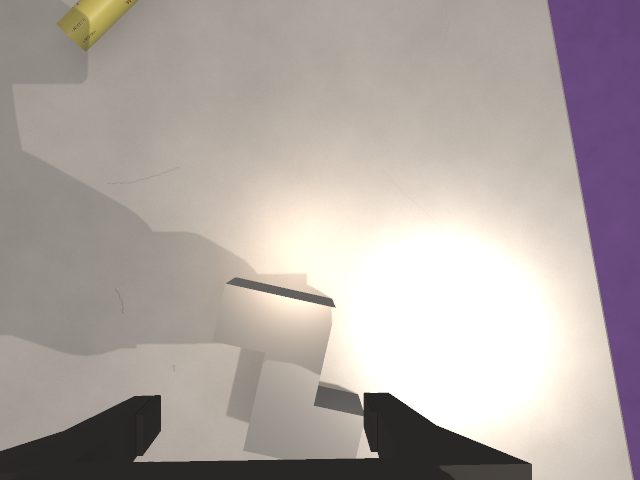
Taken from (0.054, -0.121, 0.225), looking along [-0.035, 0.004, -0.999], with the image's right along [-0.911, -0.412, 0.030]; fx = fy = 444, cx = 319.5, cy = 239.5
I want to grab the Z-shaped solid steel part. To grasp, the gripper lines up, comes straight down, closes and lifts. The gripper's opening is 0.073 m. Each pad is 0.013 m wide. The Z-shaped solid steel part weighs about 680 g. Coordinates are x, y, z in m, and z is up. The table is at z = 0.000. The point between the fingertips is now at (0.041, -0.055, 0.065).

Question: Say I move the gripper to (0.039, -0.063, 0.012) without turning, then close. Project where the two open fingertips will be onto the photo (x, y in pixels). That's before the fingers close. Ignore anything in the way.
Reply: (208, 356) and (360, 354)

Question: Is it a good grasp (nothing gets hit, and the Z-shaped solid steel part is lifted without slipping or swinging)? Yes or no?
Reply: Yes

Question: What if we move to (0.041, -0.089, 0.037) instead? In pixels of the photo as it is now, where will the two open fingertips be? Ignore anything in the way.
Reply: (215, 313) and (388, 311)

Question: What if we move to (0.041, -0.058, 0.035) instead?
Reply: (186, 379) and (356, 377)

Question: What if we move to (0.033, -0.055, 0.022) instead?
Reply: (208, 381) and (367, 379)

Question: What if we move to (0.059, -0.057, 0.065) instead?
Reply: (117, 388) and (320, 386)
